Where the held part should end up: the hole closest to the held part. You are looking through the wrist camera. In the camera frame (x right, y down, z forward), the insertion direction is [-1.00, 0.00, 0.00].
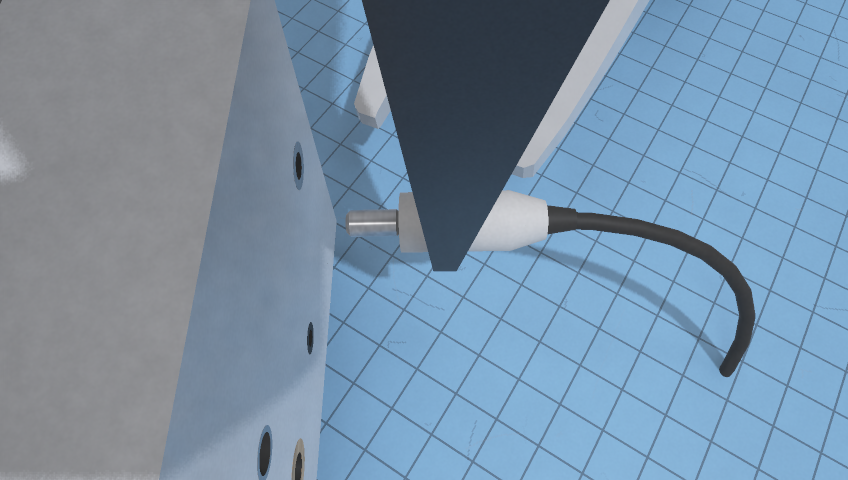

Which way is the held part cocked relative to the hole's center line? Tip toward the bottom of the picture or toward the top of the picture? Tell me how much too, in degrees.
1 degree down
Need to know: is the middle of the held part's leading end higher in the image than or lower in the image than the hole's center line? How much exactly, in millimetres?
11.7 mm lower
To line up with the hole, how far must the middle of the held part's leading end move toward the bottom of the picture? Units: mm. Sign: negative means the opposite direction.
-11.7
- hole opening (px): [298, 165]
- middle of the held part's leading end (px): [347, 223]
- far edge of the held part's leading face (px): [348, 223]
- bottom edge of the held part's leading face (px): [347, 232]
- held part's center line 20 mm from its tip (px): [445, 221]
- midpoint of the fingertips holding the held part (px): [444, 234]
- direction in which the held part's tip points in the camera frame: [-1.00, 0.02, 0.04]
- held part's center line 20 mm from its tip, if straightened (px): [445, 223]
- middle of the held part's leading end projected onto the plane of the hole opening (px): [298, 223]
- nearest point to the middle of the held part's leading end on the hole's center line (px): [347, 165]
